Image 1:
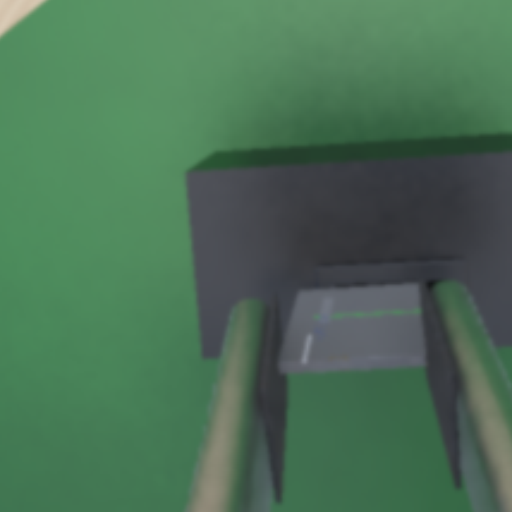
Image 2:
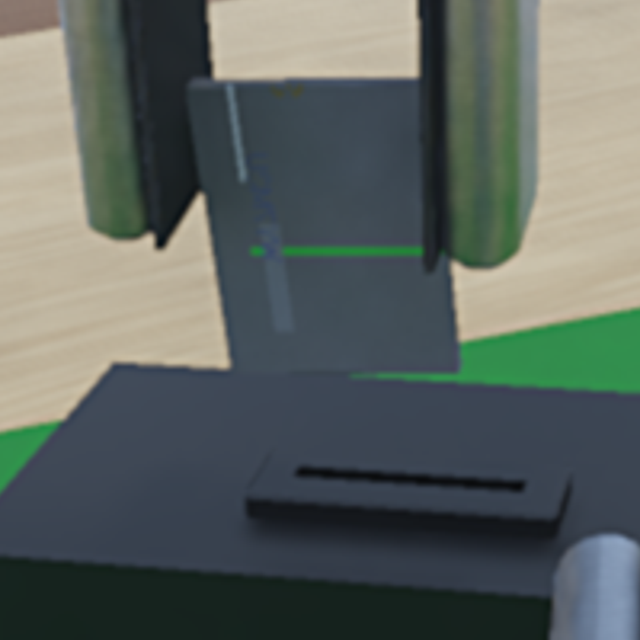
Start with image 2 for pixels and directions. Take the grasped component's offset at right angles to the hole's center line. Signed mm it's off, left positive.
6 mm
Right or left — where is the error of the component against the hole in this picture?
Left
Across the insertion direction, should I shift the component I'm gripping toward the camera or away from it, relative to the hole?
I should shift it toward the camera.
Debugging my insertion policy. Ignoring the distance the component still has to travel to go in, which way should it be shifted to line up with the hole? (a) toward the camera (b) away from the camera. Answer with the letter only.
a
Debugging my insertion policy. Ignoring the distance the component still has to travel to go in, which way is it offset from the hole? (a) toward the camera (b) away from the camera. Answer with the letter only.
b
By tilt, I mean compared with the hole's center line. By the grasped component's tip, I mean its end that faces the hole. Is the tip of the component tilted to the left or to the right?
The tip is tilted to the right.
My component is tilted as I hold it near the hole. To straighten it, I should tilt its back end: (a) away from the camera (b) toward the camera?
a
